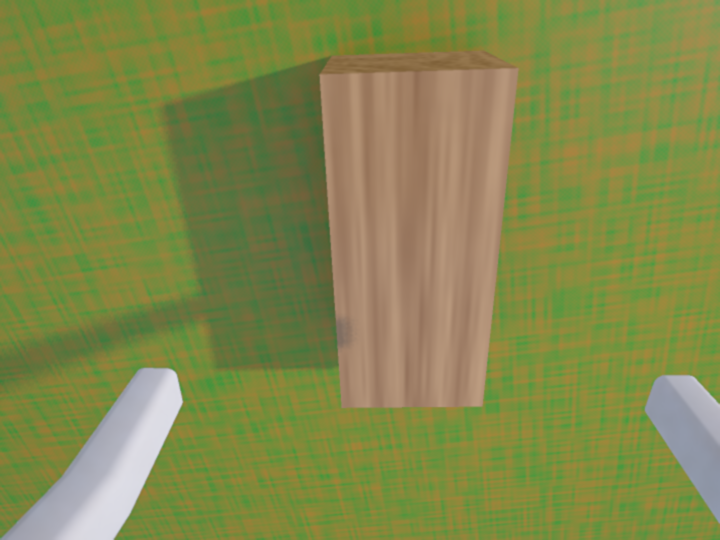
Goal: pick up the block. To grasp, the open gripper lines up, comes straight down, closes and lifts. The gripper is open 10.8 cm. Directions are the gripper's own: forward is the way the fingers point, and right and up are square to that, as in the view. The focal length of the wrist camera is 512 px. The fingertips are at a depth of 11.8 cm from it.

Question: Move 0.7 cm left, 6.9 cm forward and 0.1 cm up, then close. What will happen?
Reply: It's held firmly, and lifts cleanly.
